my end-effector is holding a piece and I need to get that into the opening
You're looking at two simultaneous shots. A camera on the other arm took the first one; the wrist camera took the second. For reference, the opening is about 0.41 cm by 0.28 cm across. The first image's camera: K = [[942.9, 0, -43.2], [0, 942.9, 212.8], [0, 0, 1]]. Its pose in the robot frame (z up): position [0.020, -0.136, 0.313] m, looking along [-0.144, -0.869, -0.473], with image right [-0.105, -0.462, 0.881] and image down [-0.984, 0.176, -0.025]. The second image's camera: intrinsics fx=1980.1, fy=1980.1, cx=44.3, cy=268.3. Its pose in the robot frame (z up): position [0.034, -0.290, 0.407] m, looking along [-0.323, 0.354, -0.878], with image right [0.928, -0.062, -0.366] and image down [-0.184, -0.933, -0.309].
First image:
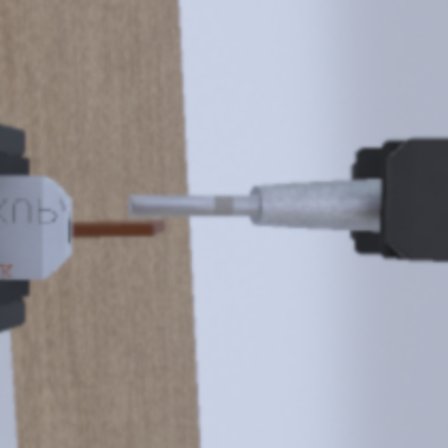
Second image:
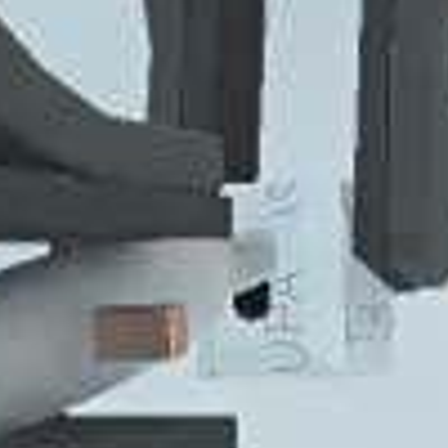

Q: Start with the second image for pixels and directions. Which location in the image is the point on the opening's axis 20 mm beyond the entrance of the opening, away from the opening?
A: [157, 294]
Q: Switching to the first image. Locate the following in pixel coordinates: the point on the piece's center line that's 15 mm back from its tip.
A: [261, 205]
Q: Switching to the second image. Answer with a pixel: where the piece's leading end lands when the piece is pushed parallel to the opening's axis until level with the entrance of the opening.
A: [290, 255]
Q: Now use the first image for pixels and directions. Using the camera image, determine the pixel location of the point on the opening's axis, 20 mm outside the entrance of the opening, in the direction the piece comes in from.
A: [241, 232]
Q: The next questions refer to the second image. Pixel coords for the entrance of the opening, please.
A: [251, 293]
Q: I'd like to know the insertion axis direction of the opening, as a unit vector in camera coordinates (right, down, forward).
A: [0.40, 0.01, 0.92]
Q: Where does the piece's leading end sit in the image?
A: [261, 254]
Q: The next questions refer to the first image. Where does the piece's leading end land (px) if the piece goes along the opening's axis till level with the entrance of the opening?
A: [67, 205]
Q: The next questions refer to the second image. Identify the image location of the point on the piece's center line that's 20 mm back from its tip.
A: [164, 290]
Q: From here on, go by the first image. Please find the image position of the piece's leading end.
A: [130, 205]
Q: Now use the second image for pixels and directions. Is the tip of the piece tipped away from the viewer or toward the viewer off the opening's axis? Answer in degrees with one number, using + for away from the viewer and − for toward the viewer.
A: 0
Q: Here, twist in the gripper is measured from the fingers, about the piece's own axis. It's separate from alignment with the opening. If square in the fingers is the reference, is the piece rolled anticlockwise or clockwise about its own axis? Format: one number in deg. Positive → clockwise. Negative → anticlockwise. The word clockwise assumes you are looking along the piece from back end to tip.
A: 0
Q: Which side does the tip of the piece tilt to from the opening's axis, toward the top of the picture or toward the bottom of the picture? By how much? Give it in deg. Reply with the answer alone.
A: 7 degrees up
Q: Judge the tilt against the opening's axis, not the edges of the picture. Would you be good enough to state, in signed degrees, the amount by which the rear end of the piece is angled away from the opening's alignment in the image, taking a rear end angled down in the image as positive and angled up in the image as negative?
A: +7°
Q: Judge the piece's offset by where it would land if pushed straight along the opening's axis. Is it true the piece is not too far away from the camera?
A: Yes
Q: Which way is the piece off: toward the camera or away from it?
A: Toward the camera, 3.0 mm.
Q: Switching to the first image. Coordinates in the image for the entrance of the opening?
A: [69, 231]
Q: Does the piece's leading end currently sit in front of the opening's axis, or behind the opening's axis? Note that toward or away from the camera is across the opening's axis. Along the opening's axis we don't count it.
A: in front
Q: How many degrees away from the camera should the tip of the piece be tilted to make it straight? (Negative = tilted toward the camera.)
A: 7°
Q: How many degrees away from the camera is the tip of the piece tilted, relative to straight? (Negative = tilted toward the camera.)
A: -7°
